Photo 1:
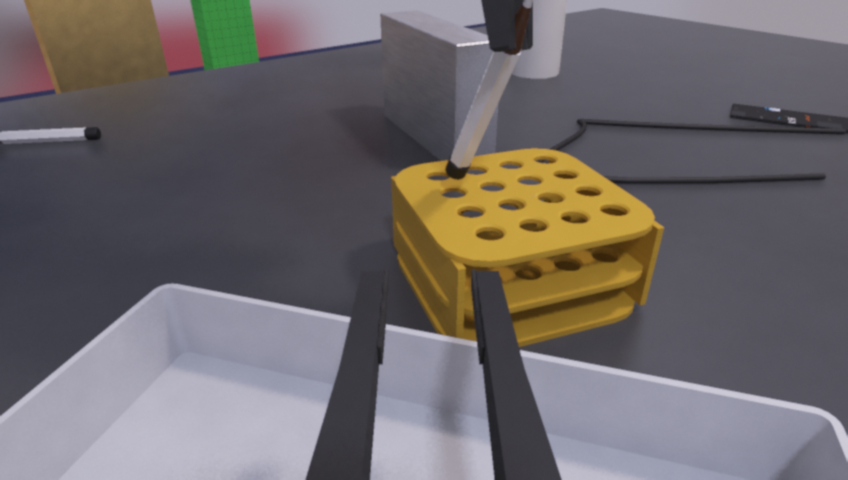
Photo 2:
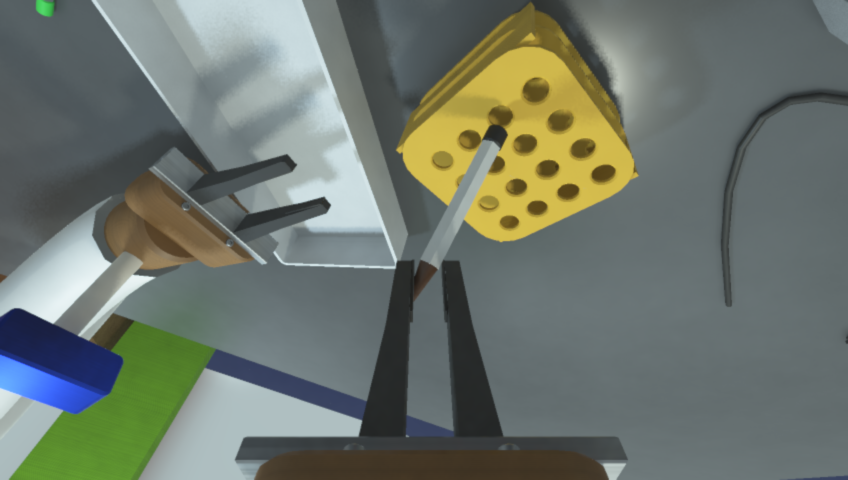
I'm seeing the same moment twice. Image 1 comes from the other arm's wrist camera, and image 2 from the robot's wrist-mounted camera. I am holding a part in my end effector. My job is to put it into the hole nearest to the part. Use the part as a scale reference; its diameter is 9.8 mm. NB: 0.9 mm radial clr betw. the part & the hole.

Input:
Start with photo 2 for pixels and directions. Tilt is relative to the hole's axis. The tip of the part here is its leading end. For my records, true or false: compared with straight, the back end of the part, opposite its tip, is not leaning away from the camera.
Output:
False

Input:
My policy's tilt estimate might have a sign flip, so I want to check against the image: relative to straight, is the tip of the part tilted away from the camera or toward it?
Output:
The tip is tilted toward the camera.
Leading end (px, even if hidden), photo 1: [455, 172]
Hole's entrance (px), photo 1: [453, 191]
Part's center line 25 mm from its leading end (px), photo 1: [471, 135]
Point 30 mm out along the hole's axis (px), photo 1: [454, 128]
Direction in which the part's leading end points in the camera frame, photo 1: [-0.21, 0.51, 0.84]
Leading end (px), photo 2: [498, 130]
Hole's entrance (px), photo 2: [500, 117]
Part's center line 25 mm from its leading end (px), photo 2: [475, 174]
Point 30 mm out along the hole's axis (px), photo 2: [496, 154]
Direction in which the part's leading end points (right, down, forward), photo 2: [0.46, -0.86, 0.22]
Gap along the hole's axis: 9.8 mm
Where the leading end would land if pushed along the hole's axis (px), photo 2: [499, 119]
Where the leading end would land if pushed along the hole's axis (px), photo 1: [454, 192]

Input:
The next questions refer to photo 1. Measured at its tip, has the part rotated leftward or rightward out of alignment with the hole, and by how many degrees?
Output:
Leftward, 14°

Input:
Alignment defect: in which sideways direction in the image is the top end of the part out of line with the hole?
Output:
Right
